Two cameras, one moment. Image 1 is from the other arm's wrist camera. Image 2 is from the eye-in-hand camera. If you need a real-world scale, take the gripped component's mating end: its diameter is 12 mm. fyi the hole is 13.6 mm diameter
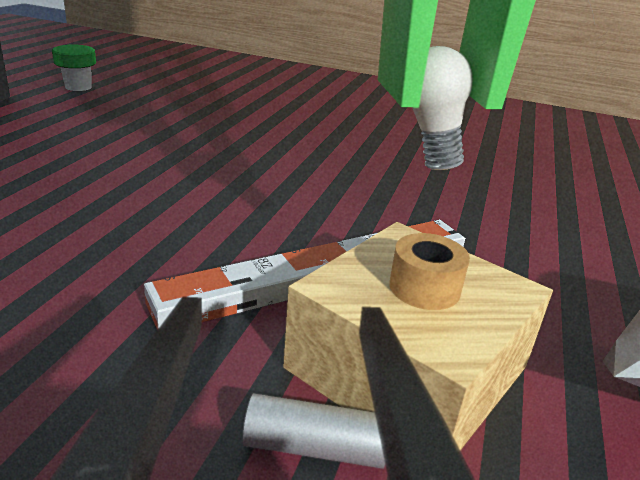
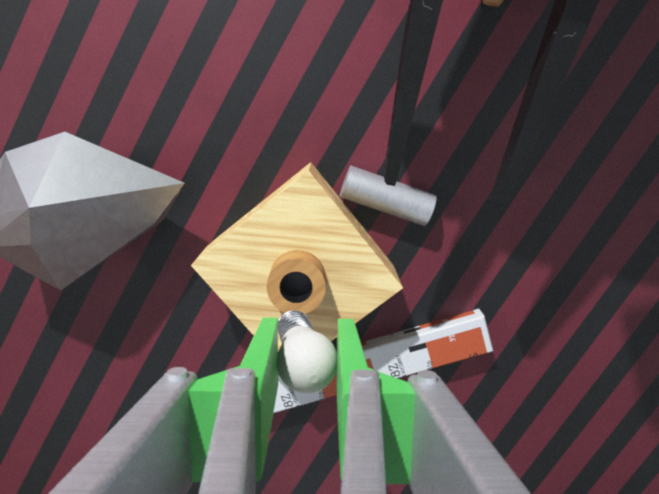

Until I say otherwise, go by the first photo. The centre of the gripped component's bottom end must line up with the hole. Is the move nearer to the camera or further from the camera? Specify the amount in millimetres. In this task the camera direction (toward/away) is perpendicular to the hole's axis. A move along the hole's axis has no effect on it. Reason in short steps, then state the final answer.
The first photo: leading end at (444, 163), hole at (432, 251)
The second photo: leading end at (292, 324), hole at (296, 287)
Let g be the gap along the axis, d the offset away from the first photo's camera, and s the offset to the right in the first photo
s ≈ -2.1 mm
In the first photo it looks 27.1 mm out along the axis: 0.86 g + 0.5 d = 27.1
In the second photo it looks 13.2 mm out along the axis: 0.32 g + 0.9 d - 0.29 s = 13.2
Solving: g = 29.5 mm, d = 3.5 mm
So: nearer, 3.5 mm
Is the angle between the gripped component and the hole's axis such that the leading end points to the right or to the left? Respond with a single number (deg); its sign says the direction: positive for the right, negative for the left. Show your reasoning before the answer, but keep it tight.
Leading end at (444, 163)
30 mm back along its center line: (435, 63)
If it were straight, that would be at (464, 63)
The difference has a component of 29.2 px to the left
At about 3.62 px/mm, that's 29.2 / 3.62 = 8.1 mm
Its tail end leans asin(8.1 / 30) = 16° that way, so its leading end points to the right
So: 16
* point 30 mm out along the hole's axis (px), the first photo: (450, 166)
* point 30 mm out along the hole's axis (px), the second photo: (291, 314)
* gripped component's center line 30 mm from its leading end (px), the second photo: (310, 370)
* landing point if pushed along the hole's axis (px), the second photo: (296, 297)
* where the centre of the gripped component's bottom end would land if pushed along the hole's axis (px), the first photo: (427, 245)
